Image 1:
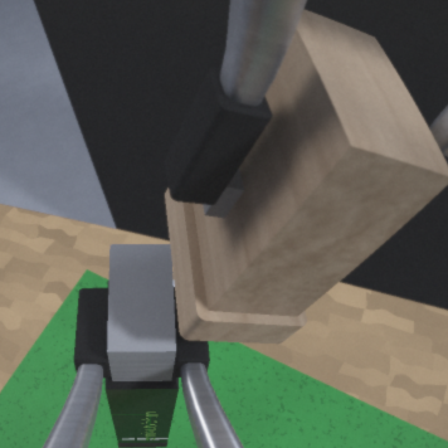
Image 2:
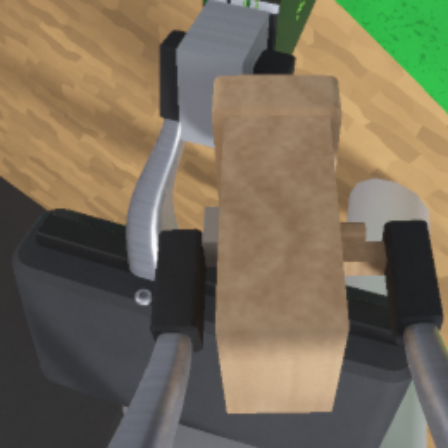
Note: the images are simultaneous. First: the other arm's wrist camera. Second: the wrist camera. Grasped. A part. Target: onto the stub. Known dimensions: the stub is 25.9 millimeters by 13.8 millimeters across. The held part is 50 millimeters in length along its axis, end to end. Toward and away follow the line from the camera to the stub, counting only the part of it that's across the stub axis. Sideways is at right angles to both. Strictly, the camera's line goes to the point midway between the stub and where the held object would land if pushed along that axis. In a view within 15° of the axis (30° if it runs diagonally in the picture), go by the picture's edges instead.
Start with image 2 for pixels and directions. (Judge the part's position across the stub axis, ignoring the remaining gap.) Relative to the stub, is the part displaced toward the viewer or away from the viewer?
Toward the viewer
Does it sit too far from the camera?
No.
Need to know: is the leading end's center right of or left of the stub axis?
right
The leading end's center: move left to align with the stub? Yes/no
yes
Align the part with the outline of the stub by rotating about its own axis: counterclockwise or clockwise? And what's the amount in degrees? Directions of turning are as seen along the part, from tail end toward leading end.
3 deg clockwise
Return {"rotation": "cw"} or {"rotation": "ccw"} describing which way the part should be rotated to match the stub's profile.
{"rotation": "cw"}
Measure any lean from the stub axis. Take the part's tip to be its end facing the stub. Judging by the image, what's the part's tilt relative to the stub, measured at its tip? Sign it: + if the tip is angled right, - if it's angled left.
-16°
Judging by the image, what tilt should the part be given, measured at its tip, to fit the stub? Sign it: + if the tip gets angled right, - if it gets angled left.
16°
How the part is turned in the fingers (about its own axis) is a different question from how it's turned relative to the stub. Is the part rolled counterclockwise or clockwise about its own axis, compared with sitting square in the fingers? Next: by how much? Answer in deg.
3 deg clockwise
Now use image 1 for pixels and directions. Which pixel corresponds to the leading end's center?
(222, 264)
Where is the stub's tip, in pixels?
(141, 294)
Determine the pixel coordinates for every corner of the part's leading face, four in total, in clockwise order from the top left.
(163, 190), (255, 204), (284, 344), (179, 340)
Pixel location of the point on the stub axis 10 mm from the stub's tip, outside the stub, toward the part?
(140, 270)
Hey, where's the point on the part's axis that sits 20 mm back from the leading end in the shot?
(269, 205)
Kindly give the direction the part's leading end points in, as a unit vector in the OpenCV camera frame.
[-0.28, 0.48, 0.83]
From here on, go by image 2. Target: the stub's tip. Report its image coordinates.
(209, 104)
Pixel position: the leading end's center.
(275, 141)
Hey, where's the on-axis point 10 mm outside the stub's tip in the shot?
(192, 136)
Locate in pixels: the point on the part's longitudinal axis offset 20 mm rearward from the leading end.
(277, 222)
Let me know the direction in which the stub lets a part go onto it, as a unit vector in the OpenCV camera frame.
[0.25, -0.75, 0.61]
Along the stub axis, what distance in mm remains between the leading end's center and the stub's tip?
8.1 mm
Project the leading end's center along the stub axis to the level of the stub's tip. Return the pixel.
(286, 113)
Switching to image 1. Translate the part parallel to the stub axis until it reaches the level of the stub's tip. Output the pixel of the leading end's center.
(217, 283)
